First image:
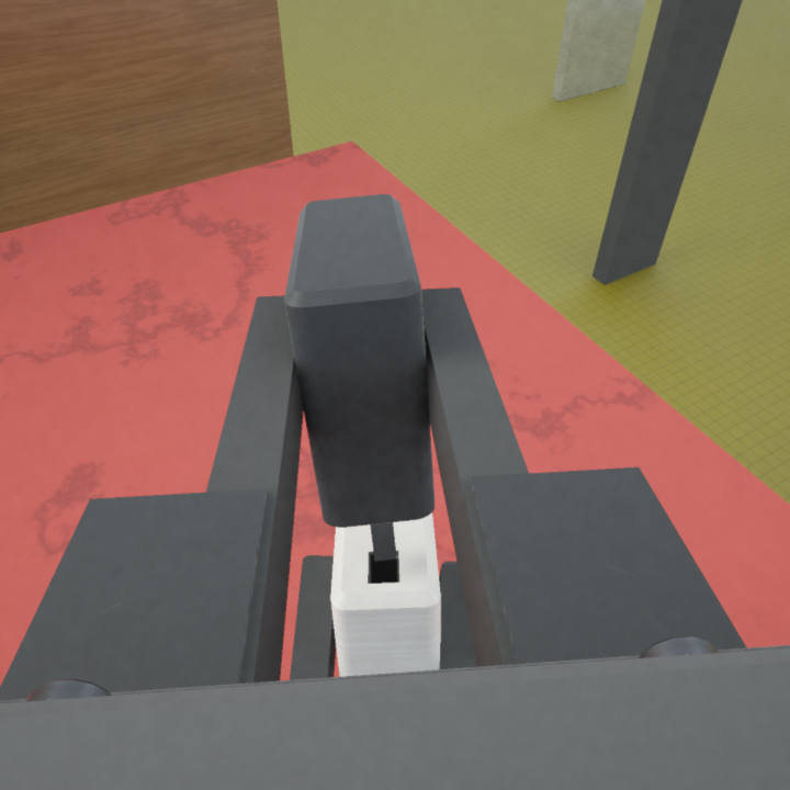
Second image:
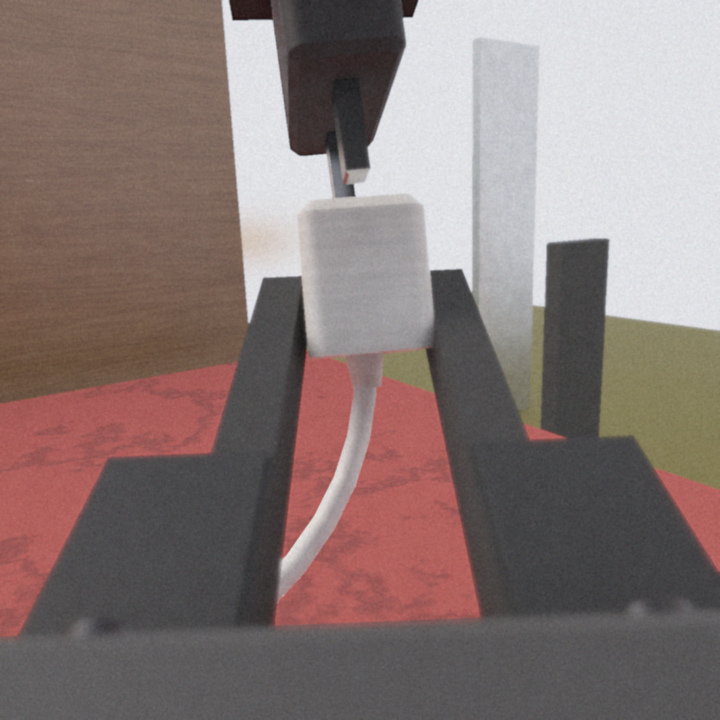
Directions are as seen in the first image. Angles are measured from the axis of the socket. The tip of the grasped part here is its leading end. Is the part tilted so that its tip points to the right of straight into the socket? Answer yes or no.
yes
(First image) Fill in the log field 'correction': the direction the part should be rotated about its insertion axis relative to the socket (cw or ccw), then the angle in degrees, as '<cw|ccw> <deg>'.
cw 2
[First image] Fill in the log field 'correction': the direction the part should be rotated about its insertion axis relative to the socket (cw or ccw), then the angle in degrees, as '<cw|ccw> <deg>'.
cw 2
